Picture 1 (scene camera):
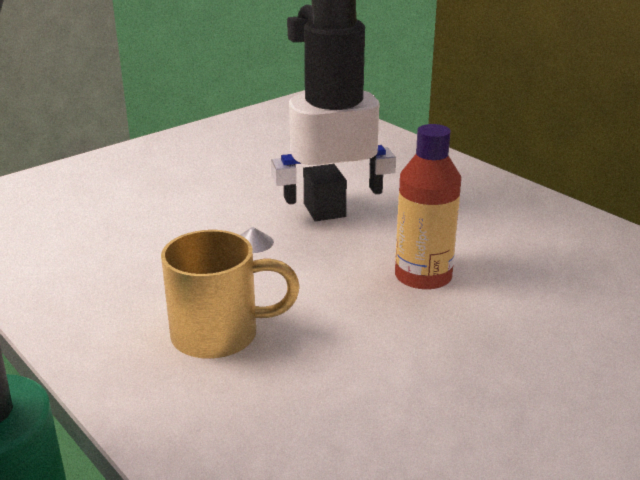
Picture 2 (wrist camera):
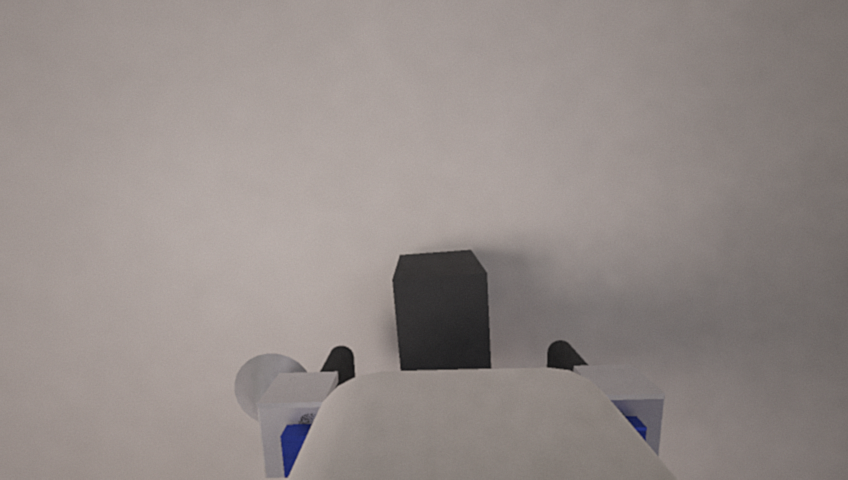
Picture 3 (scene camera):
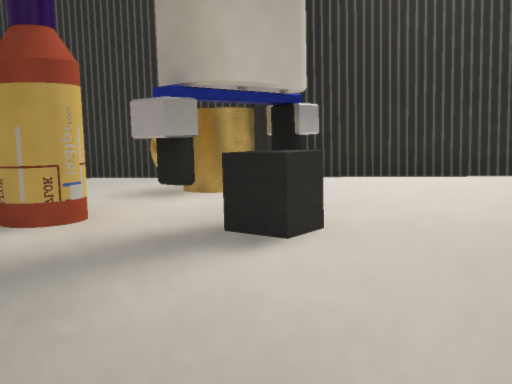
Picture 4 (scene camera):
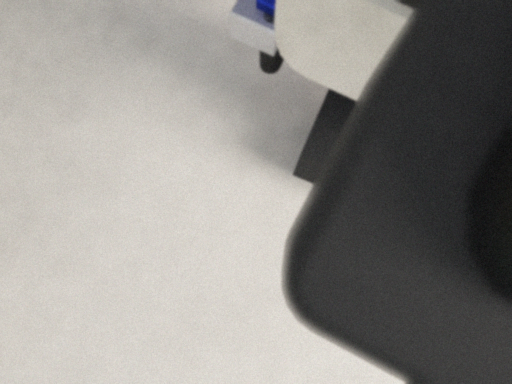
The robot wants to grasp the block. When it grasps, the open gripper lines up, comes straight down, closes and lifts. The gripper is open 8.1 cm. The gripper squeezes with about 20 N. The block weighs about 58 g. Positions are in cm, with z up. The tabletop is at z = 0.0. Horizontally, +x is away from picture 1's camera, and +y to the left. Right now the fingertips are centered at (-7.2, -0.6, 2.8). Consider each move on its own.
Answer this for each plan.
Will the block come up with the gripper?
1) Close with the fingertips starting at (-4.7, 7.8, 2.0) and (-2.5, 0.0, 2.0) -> No.
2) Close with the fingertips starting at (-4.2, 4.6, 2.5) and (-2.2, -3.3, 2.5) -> Yes.
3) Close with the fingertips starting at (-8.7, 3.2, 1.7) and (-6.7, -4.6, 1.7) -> Yes.
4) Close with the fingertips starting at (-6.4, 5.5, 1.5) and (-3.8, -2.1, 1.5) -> Yes.
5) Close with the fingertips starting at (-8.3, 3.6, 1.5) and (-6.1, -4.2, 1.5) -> Yes.
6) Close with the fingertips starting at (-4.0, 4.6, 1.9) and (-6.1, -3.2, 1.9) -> Yes.
